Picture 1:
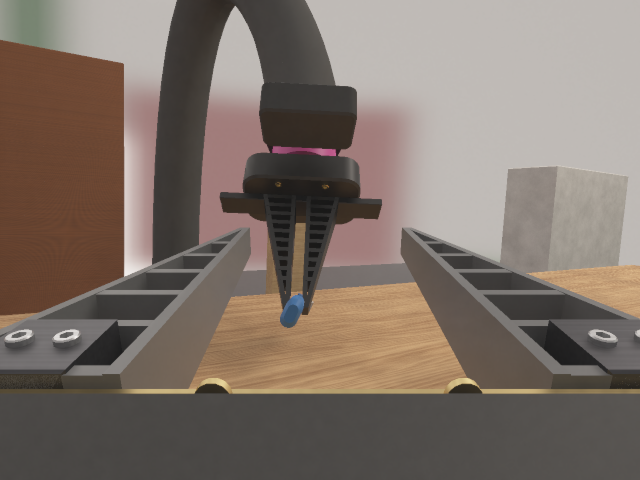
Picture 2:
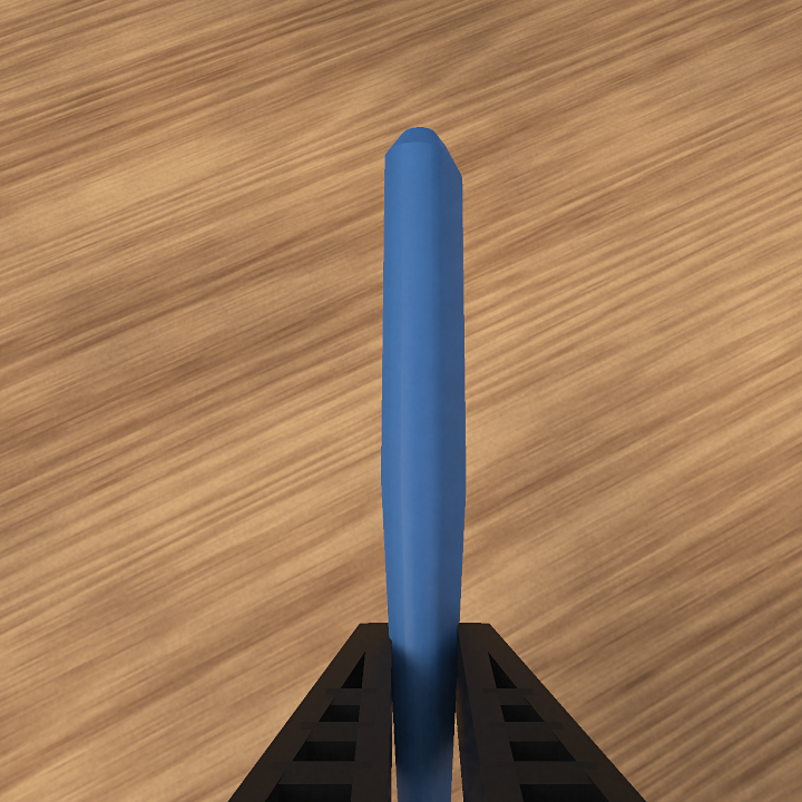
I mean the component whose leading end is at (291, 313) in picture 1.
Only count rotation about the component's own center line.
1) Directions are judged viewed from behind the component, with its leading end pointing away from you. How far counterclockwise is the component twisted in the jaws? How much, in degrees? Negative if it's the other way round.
+24
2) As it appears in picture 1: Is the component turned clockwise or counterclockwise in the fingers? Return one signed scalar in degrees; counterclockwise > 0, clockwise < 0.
-24
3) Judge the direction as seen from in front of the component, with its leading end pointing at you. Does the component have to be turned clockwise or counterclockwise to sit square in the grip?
Counterclockwise
